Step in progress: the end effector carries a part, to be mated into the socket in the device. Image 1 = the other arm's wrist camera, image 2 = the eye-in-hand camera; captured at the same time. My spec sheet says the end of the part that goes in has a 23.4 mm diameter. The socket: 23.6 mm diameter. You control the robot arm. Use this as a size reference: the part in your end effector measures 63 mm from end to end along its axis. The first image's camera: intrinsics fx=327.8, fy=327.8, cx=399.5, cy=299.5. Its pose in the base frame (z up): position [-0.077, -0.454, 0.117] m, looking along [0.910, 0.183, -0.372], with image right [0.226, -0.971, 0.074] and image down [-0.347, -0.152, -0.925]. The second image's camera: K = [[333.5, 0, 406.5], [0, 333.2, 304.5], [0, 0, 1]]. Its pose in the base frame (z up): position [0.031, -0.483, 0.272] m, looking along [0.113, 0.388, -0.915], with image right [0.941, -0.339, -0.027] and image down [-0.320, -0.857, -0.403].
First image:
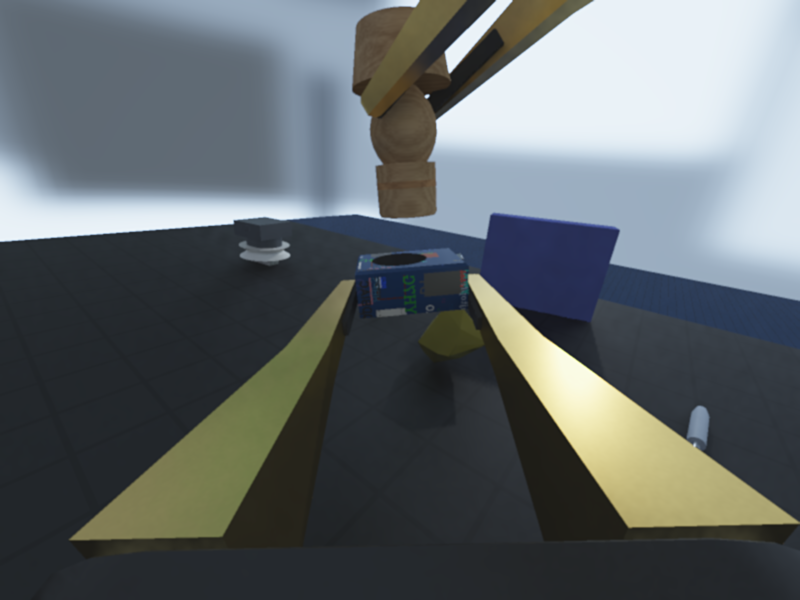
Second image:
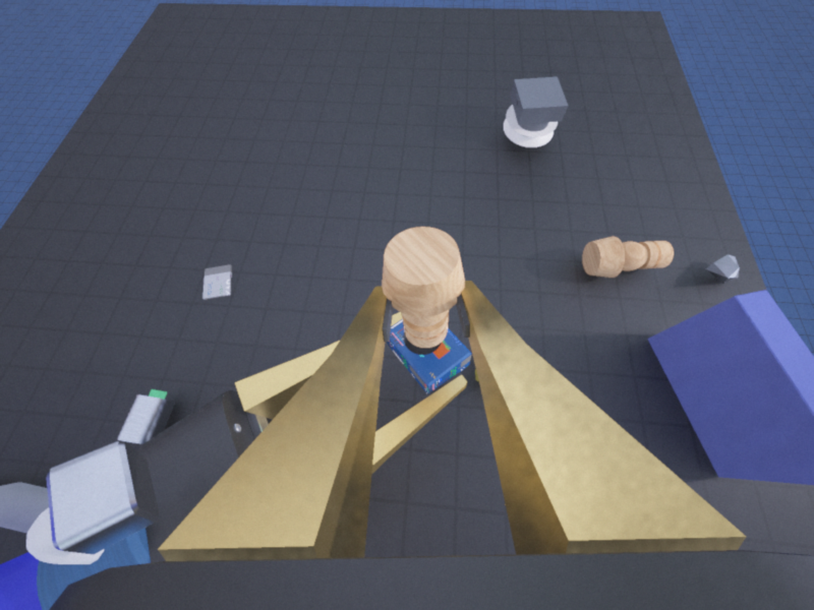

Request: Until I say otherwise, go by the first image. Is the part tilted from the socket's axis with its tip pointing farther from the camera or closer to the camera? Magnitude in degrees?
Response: 0°
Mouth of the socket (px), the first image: (399, 259)
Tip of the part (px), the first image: (408, 215)
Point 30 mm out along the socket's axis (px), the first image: (394, 185)
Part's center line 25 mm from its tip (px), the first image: (404, 148)
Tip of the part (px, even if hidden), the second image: (425, 329)
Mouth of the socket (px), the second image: (422, 336)
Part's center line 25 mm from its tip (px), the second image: (424, 305)
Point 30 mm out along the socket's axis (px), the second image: (420, 311)
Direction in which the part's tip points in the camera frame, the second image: [0.08, 0.52, 0.85]
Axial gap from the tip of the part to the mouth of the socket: 18.0 mm
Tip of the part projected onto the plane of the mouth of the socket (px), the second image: (426, 343)
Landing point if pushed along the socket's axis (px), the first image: (410, 258)
